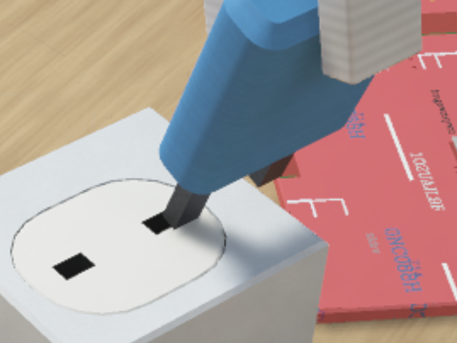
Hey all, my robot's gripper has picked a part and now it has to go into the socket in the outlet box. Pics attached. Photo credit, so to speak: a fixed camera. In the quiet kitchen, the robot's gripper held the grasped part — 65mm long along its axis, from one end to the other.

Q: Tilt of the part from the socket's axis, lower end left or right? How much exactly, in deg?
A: left, 13°
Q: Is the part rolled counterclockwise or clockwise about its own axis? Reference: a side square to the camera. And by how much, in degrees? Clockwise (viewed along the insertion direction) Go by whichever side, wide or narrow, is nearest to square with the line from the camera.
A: clockwise, 30°
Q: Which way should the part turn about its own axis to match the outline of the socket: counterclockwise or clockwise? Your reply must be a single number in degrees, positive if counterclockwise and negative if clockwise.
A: 0
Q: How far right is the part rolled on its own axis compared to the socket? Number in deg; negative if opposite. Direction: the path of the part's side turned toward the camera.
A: 0
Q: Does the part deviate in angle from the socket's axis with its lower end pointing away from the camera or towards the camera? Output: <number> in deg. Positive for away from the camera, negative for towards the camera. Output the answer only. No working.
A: 14
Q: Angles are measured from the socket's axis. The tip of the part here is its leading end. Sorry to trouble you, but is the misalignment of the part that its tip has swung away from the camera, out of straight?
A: Yes
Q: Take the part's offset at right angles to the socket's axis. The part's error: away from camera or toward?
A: Away from the camera.
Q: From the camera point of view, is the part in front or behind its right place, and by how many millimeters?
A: Behind, 15.4 mm
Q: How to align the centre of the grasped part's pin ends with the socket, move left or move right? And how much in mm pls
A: left, 19.5 mm
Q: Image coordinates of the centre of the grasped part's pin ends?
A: (222, 196)
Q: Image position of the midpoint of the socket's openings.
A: (118, 243)
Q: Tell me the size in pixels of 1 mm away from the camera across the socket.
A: 3.4
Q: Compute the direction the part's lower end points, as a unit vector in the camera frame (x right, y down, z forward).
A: [-0.19, 0.46, 0.87]
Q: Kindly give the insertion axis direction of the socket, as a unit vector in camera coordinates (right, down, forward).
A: [0.01, 0.68, 0.73]
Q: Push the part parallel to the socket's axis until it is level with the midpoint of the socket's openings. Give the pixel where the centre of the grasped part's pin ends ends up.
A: (221, 199)
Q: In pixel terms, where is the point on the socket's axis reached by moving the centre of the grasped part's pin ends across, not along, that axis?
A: (118, 240)
